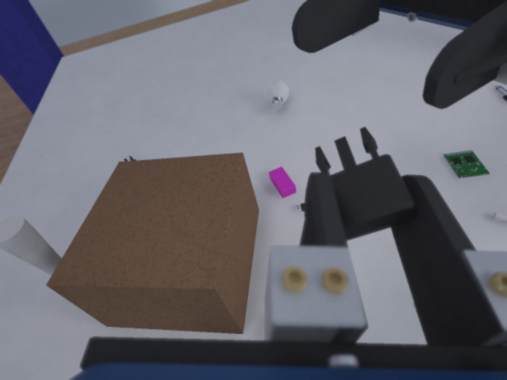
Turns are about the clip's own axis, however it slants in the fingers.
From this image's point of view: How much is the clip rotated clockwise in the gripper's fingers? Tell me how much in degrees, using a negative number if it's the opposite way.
-31

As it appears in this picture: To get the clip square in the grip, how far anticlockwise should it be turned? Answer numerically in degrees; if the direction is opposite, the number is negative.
-31

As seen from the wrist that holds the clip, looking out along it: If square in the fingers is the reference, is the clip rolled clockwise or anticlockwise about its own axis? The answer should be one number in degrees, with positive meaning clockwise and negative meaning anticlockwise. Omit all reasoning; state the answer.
-31

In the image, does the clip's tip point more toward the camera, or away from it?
away
